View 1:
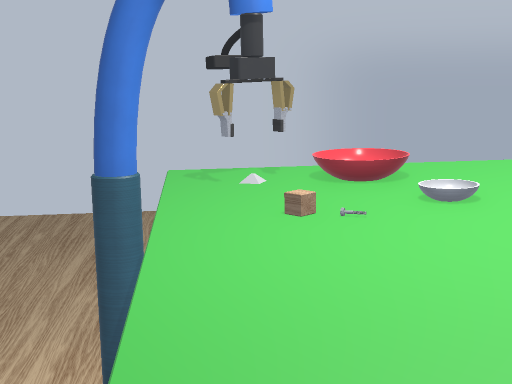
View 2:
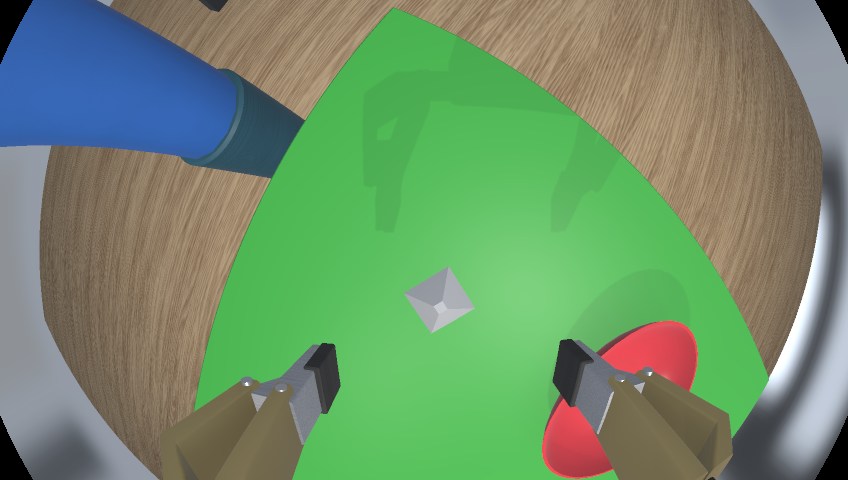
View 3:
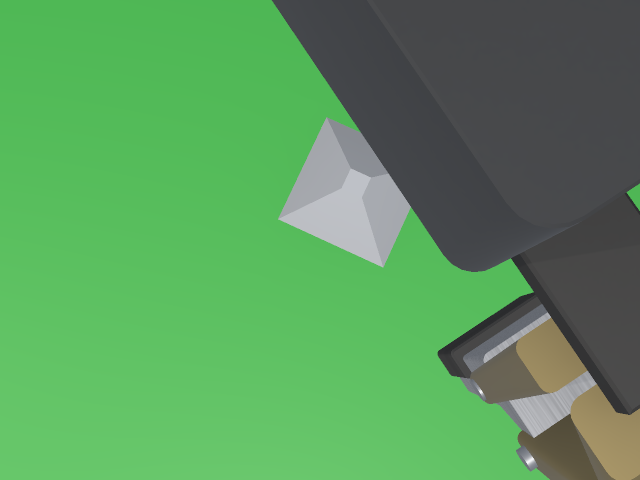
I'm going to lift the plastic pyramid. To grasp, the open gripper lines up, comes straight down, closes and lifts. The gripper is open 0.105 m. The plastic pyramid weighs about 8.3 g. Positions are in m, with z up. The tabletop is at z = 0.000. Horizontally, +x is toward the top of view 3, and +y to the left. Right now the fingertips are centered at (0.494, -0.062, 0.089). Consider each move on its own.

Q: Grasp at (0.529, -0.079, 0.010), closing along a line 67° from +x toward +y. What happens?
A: The fingers miss it, and close on air.

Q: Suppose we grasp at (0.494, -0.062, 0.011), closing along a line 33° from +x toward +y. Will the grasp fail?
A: Yes
